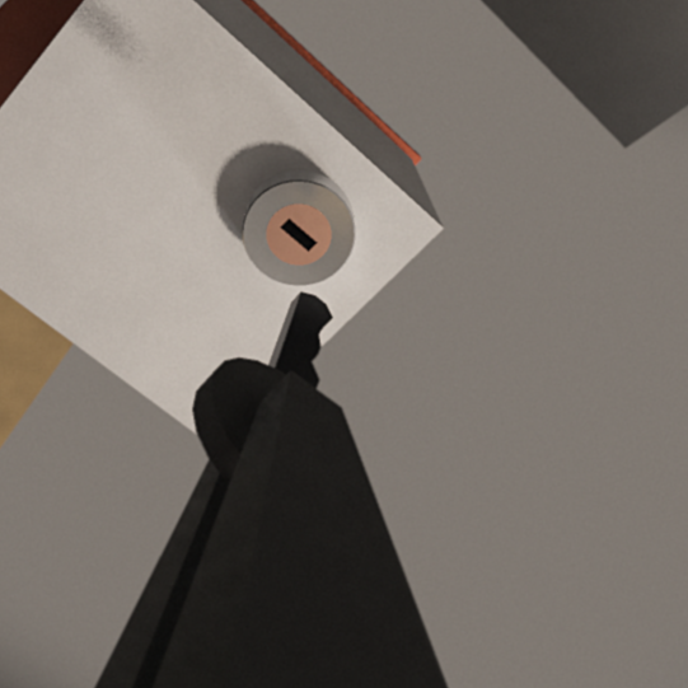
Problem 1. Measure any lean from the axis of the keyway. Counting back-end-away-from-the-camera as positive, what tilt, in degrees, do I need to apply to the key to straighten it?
1.8 degrees
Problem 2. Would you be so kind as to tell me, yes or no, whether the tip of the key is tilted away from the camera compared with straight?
Yes
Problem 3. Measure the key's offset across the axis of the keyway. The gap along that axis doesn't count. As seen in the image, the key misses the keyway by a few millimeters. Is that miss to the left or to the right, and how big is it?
To the right, 3.5 mm
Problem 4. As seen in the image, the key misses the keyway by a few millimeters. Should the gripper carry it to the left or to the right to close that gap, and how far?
To the left, 3.5 mm
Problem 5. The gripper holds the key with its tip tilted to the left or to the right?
The tip is tilted to the right.
